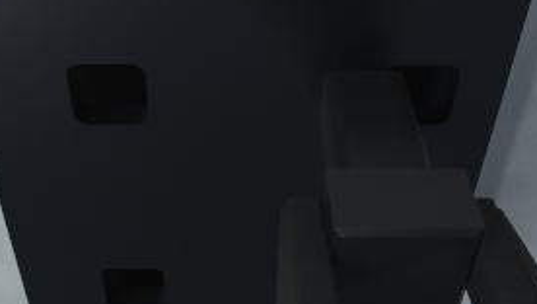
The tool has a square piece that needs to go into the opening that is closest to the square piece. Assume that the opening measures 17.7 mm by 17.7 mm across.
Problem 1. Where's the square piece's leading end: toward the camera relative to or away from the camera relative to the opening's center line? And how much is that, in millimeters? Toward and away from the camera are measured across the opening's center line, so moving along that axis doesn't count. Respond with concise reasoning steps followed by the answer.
Tip at [360, 97], opening at [417, 96]
Gap along the axis ≈ 6.0 mm
Pushed straight in, it lands at [356, 81]
Its miss has a component of 29.7 px toward the camera
Scale that way ≈ 3.36 px/mm
Offset = 29.7 / 3.36 = 8.8 mm
Final answer: 8.8 mm toward
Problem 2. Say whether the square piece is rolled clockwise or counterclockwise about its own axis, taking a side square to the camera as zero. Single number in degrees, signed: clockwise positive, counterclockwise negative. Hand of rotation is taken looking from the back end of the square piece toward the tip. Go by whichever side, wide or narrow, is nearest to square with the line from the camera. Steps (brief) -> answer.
Across its tip, its midline runs from [326, 97] to [393, 98]
Square to the camera, that would run from [326, 104] to [393, 90]
So it's rolled about 16° clockwise
Final answer: +16
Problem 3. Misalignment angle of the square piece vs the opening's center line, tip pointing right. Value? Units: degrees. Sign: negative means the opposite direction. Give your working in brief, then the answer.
Tip at [360, 97]
30 mm back along its center line: [381, 197]
If it were straight, that would be at [381, 197]
The difference has a component of 0.0 px right
At about 5.35 px/mm, that's 0.0 / 5.35 = 0.0 mm
Its back end leans asin(0.0 / 30) = 0° that way
Final answer: 0
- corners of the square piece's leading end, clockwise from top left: [329, 70], [398, 70], [389, 123], [323, 123]
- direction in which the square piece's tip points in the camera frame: [-0.02, -0.61, 0.79]
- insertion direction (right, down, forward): [-0.02, -0.61, 0.79]
